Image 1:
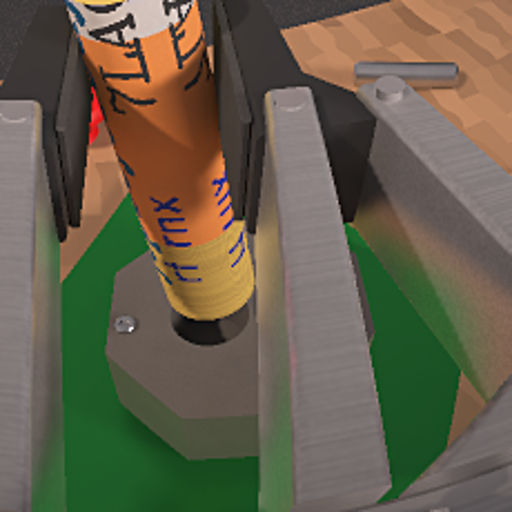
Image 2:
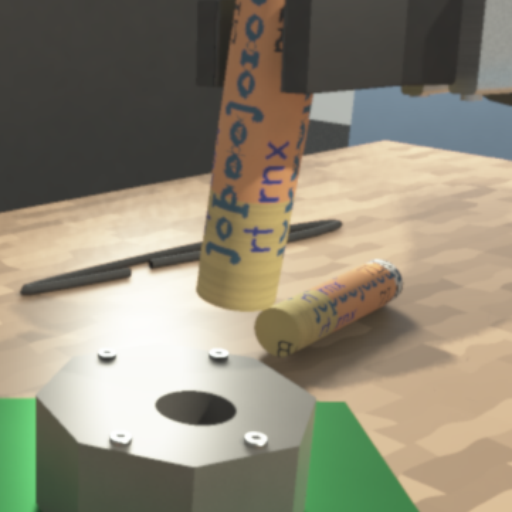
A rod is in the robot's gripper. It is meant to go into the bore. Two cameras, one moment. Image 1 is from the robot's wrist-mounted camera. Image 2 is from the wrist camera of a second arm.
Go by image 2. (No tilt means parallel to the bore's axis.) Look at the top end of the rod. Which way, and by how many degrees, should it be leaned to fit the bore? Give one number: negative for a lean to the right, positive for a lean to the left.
+4.3°

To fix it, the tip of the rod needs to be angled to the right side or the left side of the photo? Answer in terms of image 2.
It needs to be angled to the right side.

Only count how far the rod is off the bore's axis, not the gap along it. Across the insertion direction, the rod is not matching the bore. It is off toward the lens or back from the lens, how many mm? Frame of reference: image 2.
Back from the lens, 6.9 mm.

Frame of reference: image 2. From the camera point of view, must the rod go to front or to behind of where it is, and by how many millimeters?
To front, 6.9 mm

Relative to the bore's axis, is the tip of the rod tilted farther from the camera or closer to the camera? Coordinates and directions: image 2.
farther

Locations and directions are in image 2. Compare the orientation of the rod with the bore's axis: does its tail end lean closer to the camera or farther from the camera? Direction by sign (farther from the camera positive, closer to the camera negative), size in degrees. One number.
-5.5

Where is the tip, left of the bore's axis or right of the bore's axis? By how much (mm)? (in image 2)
9.0 mm right

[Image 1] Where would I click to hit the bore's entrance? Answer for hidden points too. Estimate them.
(209, 314)

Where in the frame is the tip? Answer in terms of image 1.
(210, 284)

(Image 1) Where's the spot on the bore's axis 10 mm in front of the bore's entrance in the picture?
(209, 297)

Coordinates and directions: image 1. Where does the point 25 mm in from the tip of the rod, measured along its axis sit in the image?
(194, 227)

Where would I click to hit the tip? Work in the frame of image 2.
(235, 294)

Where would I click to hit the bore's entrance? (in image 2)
(195, 407)

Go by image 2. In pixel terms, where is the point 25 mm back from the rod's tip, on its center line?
(248, 212)

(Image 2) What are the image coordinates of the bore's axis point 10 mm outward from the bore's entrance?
(197, 376)

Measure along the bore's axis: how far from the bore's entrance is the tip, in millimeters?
33.4 mm

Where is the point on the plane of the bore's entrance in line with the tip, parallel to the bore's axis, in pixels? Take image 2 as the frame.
(227, 400)

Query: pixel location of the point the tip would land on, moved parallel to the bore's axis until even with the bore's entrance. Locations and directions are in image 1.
(212, 344)
